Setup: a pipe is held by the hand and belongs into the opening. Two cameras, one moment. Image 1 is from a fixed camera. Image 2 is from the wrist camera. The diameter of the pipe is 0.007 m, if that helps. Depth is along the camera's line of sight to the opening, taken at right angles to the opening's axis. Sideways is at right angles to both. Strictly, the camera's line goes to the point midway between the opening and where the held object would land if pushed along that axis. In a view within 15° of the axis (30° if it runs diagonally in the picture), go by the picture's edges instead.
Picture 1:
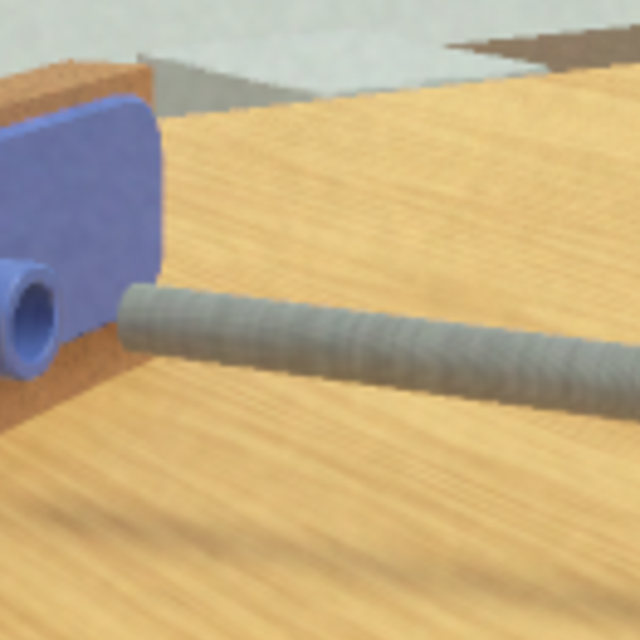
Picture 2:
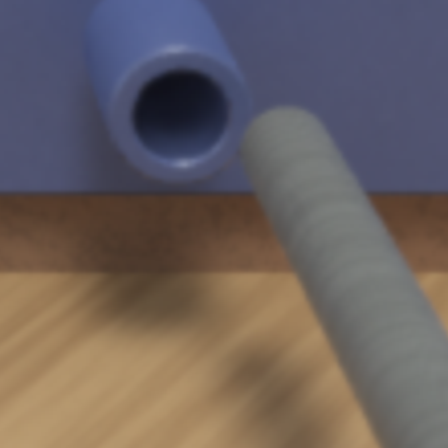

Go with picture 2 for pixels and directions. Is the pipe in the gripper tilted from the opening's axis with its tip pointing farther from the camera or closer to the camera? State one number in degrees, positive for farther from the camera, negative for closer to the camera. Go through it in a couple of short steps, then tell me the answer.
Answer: If it were straight, the pipe would be seen about 21° from end-on
It's seen about 22° from end-on
Its rear end leans 22 - 21 = 1° farther from the camera, so its tip points closer to the camera
So: -1
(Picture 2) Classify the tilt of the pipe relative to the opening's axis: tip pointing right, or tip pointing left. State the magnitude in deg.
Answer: 0°
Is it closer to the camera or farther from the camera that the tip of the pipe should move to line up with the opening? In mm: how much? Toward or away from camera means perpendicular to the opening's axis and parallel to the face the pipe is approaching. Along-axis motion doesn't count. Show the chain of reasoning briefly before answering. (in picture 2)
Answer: Picture 2: tip at (285, 150), opening at (181, 117)
Picture 1: tip at (134, 317), opening at (35, 322)
Let g be the gap along the axis, d the offset away from picture 2's camera, and s the offset to the right in picture 2
s ≈ 6.2 mm
In picture 2 it looks 5.4 mm out along the axis: 0.33 g + 0.94 d - 0.04 s = 5.4
In picture 1 it looks 9.6 mm out along the axis: 0.85 g + 0.36 d + 0.38 s = 9.6
Solving: g = 7.0 mm, d = 3.5 mm
So: closer, 3.5 mm
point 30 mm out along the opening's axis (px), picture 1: (312, 357)
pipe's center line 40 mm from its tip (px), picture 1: (516, 368)
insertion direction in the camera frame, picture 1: [-0.89, -0.07, 0.45]
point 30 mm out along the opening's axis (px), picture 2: (239, 253)
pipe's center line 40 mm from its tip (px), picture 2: (401, 365)
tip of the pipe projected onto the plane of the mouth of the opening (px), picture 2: (269, 121)
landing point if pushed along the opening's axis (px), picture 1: (73, 310)
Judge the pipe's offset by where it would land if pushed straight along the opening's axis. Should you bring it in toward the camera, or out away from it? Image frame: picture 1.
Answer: In toward the camera
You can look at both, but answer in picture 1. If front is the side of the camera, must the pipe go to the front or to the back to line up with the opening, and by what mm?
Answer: To the front, 6.9 mm.
